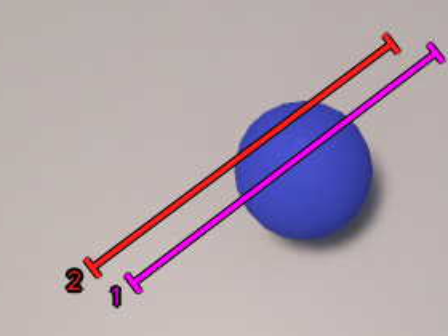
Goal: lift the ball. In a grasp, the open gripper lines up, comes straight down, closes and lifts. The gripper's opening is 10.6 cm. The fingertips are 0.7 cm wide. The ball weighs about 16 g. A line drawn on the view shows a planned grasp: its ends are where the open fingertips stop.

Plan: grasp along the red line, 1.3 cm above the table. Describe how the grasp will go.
It slips out as the fingers close.
